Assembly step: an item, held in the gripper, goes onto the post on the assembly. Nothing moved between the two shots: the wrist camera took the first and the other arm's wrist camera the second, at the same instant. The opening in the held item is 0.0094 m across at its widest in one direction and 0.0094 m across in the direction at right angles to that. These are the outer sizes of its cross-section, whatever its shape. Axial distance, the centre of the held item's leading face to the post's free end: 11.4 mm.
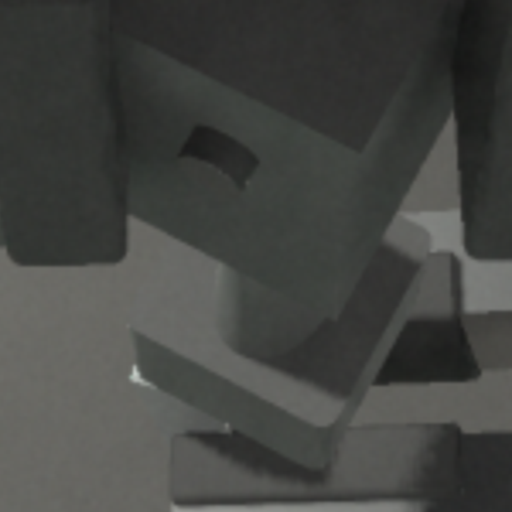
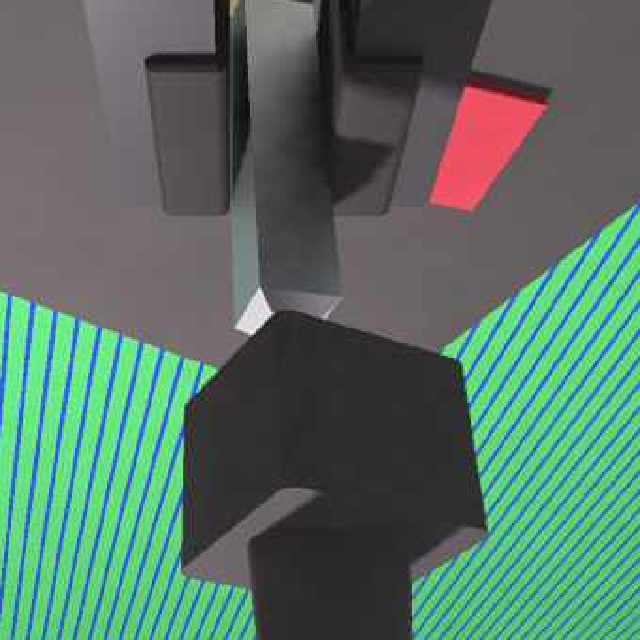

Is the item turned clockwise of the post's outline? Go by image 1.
Yes.
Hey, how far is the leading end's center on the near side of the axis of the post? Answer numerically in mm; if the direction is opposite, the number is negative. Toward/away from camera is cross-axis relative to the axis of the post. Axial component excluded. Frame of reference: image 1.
5.2
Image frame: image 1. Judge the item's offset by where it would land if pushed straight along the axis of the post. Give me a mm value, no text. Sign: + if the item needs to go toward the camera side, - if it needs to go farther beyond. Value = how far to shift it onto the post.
-5.2
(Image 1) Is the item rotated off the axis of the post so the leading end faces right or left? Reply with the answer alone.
left
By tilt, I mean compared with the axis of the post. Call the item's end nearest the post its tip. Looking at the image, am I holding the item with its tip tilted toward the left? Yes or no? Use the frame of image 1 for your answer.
Yes
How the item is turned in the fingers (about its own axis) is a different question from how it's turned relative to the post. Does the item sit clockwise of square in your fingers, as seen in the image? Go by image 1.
Yes
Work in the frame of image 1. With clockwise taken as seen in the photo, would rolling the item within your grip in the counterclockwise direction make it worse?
No
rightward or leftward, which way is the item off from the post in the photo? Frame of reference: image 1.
rightward
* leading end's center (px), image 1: [277, 333]
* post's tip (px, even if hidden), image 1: [185, 345]
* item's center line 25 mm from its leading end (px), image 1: [282, 245]
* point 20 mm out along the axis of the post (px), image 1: [159, 288]
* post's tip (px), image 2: [288, 328]
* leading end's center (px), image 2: [319, 384]
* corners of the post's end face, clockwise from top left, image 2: [272, 313], [320, 318], [303, 342], [256, 337]
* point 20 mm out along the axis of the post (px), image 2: [300, 511]
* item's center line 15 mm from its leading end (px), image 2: [329, 537]
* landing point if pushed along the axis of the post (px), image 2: [311, 279]
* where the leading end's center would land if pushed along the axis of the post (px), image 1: [285, 363]
